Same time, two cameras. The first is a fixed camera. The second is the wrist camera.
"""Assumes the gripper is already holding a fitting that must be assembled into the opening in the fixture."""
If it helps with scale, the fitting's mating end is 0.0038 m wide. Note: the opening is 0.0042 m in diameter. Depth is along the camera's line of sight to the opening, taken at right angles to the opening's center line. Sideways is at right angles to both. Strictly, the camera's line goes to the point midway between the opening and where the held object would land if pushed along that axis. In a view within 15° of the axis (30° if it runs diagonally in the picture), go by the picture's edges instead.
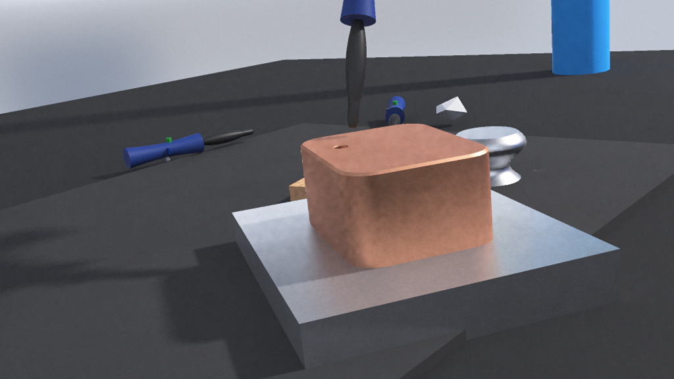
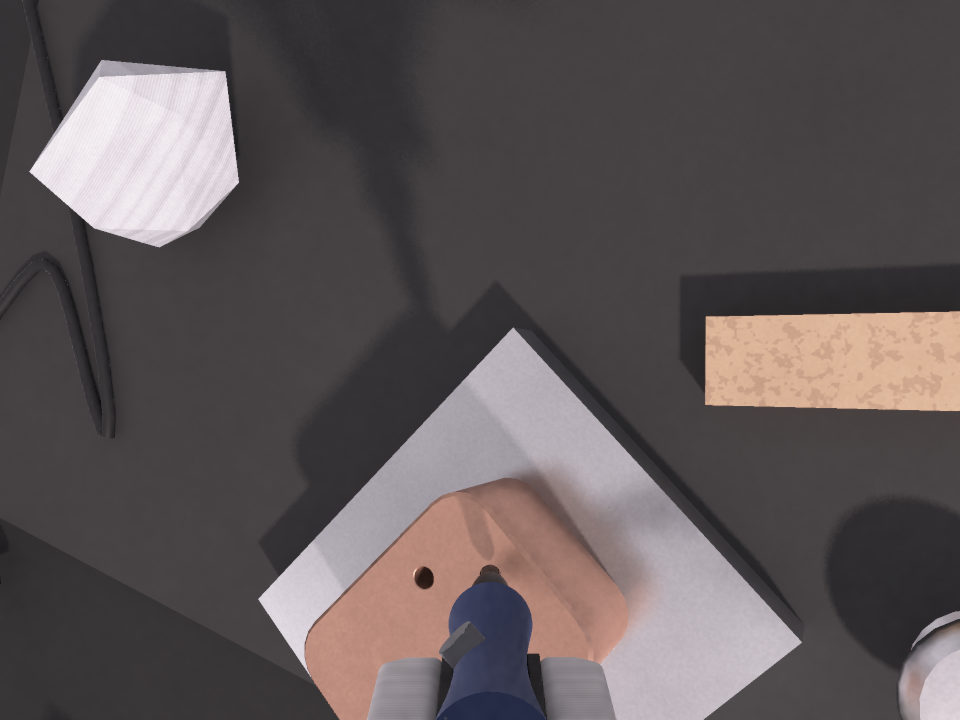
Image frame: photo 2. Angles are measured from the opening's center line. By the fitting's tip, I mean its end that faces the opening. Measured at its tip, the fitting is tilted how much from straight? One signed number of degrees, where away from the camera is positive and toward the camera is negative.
+22.1°
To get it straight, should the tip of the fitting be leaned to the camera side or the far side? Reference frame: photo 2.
Lean it 22.1° to the camera side.
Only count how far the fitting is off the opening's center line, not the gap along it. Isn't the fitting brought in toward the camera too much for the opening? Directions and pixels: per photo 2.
Yes
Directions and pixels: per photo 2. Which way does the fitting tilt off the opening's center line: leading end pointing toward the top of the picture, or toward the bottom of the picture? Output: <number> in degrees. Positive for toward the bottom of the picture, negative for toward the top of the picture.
-9.2
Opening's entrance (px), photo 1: (340, 146)
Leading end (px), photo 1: (352, 127)
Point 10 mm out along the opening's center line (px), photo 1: (337, 113)
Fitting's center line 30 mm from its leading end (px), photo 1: (357, 34)
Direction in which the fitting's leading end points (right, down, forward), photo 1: [-0.05, 0.99, -0.12]
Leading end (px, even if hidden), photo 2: (490, 573)
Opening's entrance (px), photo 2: (423, 578)
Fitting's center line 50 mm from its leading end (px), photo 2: (490, 659)
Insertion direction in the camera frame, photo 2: [0.41, 0.03, 0.91]
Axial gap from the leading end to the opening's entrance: 3 mm
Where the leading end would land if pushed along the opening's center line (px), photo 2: (495, 570)
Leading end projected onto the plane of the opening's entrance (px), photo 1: (353, 135)
